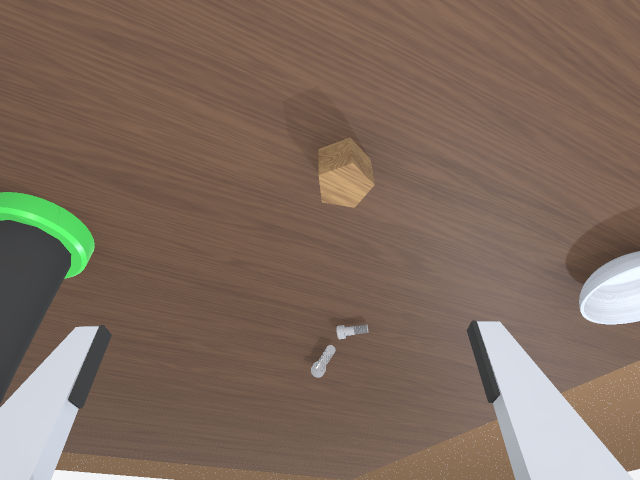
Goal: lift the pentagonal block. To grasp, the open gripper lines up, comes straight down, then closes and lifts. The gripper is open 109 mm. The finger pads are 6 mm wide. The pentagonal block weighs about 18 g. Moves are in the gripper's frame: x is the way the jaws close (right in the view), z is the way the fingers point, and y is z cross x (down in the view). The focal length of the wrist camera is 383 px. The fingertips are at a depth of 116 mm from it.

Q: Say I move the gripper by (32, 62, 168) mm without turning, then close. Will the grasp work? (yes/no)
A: yes

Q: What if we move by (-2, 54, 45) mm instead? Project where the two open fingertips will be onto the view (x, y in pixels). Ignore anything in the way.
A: (184, 303) and (408, 300)

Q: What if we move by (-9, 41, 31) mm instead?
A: (153, 315) and (402, 312)

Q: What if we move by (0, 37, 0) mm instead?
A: (149, 379) and (441, 375)
